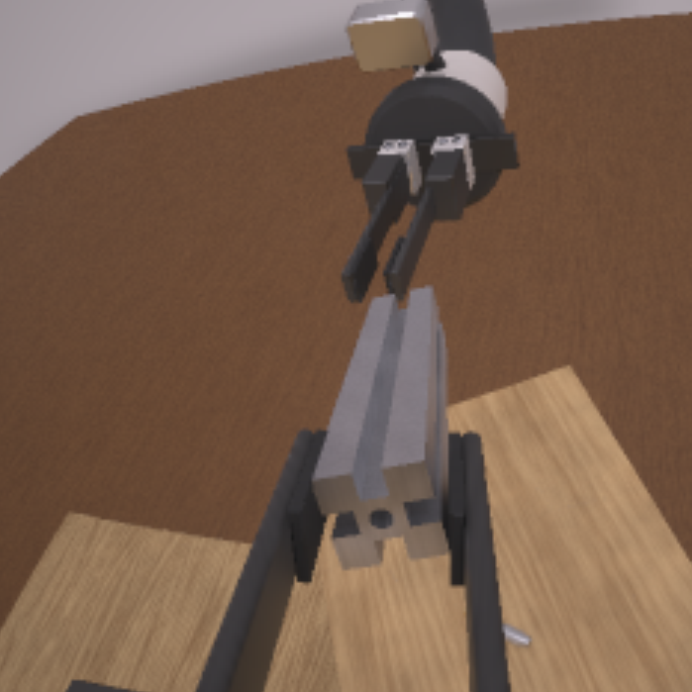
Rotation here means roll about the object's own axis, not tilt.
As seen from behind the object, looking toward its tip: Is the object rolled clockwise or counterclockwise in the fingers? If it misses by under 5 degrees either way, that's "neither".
counterclockwise
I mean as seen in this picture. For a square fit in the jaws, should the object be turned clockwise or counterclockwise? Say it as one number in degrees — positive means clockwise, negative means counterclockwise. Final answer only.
13
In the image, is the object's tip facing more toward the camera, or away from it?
away
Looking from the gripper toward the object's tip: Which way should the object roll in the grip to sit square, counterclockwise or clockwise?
clockwise
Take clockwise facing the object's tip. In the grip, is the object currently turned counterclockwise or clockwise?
clockwise
